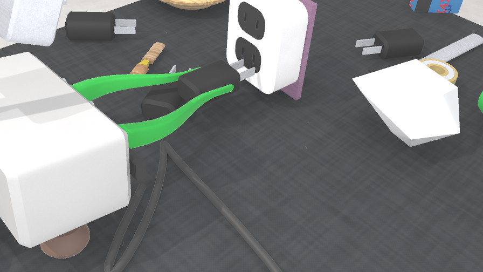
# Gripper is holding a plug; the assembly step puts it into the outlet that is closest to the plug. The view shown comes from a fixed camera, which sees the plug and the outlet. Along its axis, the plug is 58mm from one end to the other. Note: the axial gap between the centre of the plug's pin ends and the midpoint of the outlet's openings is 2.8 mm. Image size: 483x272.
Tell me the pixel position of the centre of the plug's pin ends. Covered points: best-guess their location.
(248,66)

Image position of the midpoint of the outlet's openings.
(247,55)

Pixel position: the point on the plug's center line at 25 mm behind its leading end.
(223,77)

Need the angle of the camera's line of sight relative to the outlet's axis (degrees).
54°

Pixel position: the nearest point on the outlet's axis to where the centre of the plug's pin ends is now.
(244,56)

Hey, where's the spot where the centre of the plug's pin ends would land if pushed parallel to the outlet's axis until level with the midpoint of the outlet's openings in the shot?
(251,65)

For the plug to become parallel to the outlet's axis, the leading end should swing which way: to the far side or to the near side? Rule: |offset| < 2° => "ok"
ok

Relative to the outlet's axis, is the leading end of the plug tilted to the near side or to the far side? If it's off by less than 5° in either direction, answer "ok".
ok

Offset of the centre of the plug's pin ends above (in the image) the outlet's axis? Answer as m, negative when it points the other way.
-0.0082

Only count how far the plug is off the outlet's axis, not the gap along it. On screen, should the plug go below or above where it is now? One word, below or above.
above
